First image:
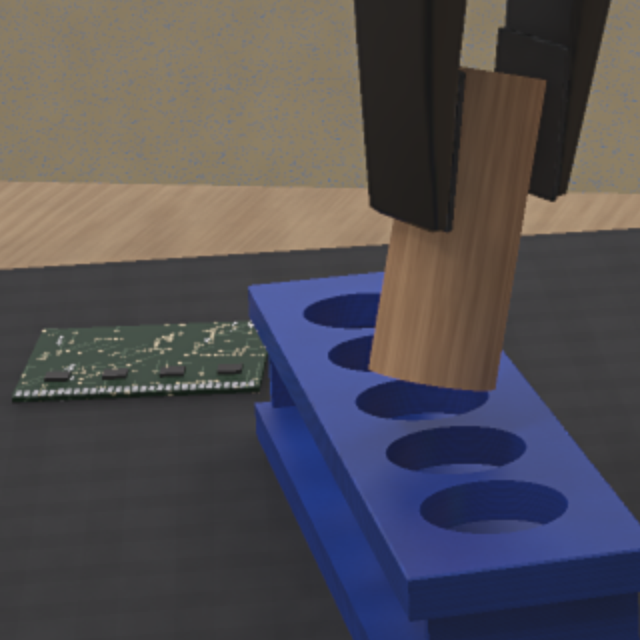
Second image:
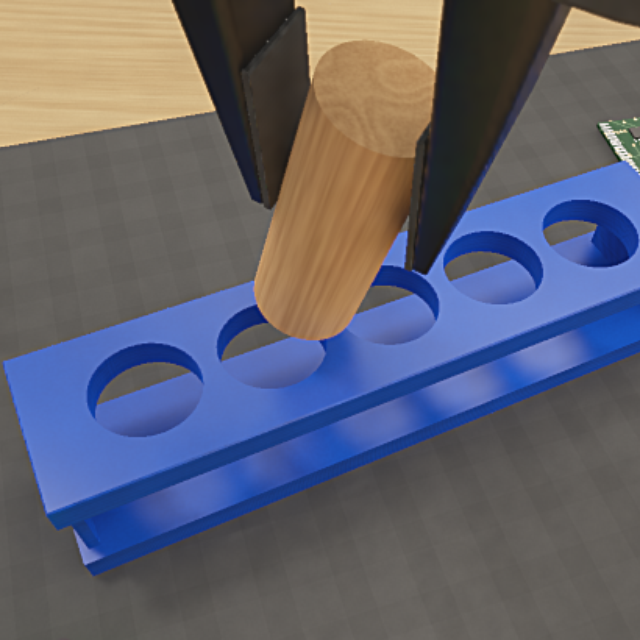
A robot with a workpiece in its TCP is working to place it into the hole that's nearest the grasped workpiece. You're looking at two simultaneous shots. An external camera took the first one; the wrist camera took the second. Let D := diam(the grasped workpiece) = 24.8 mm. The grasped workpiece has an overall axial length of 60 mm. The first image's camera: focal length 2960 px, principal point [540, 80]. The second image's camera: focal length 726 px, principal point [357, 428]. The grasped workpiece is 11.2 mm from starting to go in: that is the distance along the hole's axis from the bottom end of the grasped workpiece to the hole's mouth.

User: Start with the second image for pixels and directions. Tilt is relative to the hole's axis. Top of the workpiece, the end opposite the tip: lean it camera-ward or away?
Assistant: Away
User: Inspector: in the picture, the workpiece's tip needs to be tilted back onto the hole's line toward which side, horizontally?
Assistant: Right
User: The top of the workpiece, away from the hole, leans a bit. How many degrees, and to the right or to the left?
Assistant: 14° to the right
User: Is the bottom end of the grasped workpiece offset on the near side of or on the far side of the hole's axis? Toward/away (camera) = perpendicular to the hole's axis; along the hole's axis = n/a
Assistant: Far side
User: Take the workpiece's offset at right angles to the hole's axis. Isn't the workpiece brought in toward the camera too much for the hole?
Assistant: No
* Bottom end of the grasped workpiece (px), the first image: [432, 378]
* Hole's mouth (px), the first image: [456, 449]
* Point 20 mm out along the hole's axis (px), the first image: [451, 349]
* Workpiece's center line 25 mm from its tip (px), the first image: [453, 250]
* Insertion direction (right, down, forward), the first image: [0.04, 0.98, 0.22]
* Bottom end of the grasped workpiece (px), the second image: [305, 294]
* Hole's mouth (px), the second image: [271, 343]
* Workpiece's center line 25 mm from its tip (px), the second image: [332, 229]
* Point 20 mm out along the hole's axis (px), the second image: [265, 287]
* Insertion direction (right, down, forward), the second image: [-0.03, 0.53, 0.85]
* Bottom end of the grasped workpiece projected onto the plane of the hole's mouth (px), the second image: [307, 324]
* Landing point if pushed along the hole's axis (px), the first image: [434, 433]
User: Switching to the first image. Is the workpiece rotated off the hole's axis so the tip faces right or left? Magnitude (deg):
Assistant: 12° left
